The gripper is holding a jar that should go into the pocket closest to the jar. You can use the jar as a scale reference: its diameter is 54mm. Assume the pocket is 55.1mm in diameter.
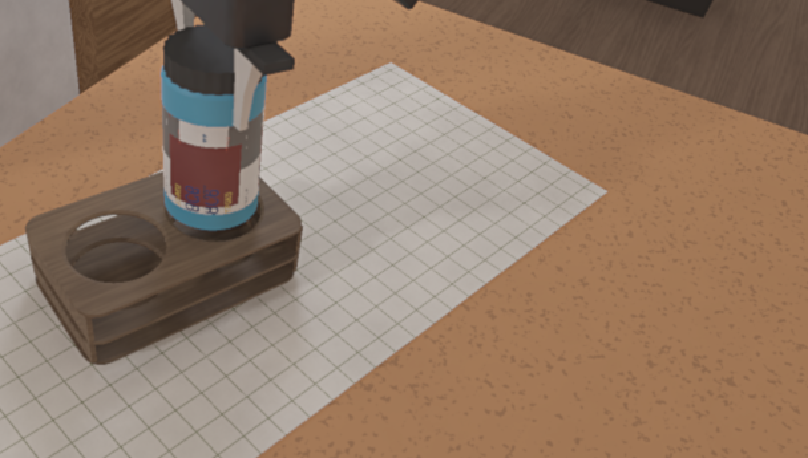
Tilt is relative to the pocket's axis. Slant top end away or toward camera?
toward
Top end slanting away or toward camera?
away
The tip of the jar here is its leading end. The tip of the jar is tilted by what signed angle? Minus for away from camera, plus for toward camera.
+3°
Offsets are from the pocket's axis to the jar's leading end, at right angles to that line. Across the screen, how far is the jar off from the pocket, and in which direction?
2.1 mm to the left
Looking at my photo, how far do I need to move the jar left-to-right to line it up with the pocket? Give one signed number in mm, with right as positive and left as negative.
+2.1 mm
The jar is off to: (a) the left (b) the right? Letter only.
a
